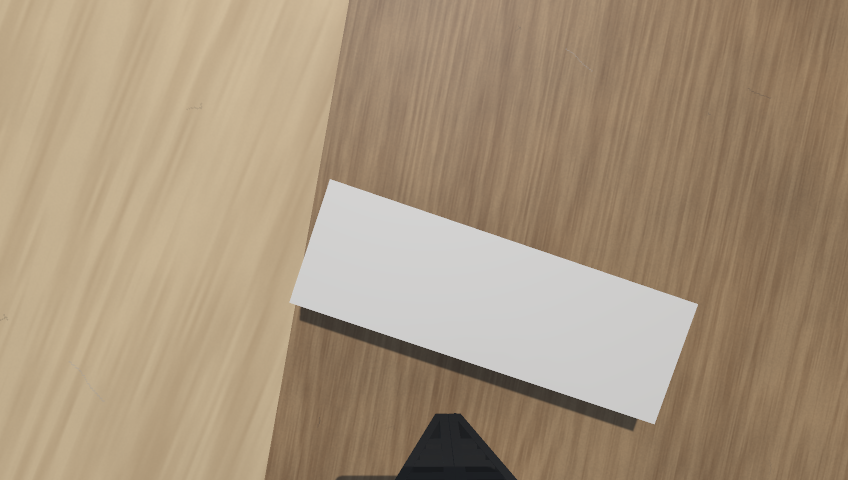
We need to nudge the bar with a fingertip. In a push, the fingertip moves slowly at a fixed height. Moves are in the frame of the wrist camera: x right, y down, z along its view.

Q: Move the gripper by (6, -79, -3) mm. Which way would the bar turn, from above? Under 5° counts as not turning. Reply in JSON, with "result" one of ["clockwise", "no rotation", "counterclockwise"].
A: {"result": "clockwise"}
